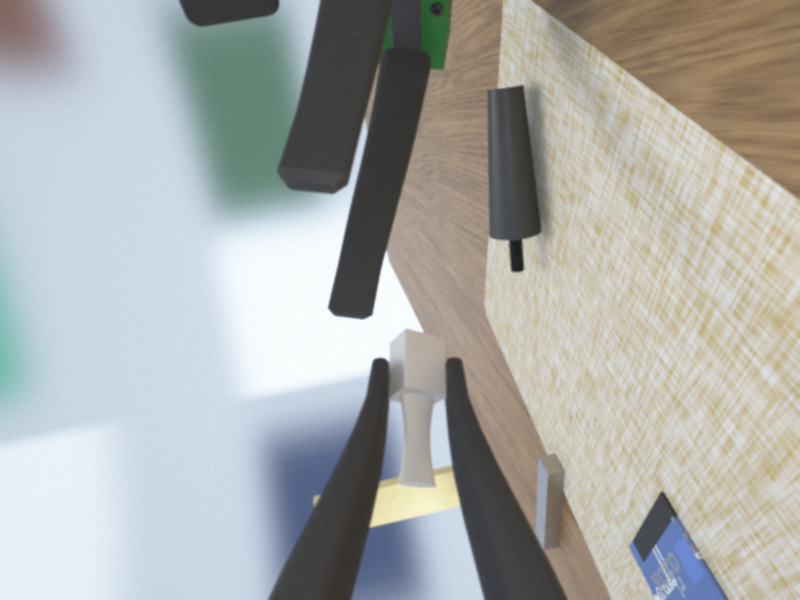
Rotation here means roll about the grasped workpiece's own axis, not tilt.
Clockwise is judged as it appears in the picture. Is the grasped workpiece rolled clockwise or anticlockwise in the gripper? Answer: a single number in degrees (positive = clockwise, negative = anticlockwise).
29

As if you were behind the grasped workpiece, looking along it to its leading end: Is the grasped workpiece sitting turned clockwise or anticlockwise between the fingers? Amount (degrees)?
clockwise, 29 deg

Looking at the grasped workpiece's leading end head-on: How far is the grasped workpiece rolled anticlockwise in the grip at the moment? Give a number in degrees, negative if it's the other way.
29

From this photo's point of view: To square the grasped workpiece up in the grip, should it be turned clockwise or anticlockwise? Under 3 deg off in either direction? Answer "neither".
anticlockwise
